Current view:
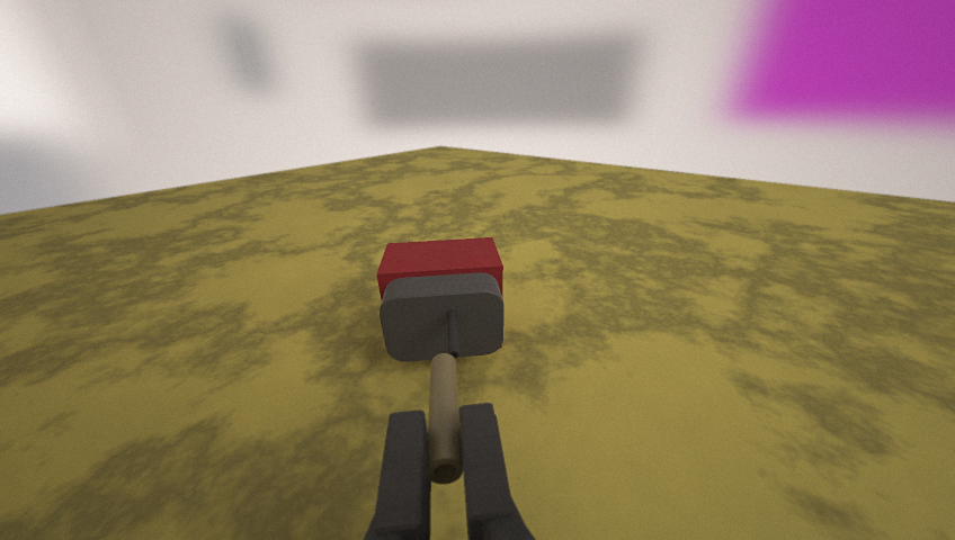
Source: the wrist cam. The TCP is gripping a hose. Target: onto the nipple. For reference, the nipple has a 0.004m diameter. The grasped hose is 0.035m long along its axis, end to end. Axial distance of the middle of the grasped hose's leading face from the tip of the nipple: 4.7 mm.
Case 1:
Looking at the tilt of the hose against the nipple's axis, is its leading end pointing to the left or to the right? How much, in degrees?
0 deg

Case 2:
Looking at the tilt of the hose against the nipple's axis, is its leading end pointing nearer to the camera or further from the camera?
further

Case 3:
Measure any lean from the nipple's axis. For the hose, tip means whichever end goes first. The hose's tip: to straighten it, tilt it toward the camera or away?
Toward, by 7°.

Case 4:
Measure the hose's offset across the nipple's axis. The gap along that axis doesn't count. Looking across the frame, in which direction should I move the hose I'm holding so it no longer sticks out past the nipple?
To the right.

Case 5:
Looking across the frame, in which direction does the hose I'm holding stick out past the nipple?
To the left.
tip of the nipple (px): [454, 354]
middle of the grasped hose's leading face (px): [443, 363]
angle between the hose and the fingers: 8 deg
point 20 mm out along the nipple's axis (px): [456, 407]
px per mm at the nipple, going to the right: 3.1
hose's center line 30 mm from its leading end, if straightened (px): [444, 459]
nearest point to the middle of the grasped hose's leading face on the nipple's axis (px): [454, 365]
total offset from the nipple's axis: 3.6 mm
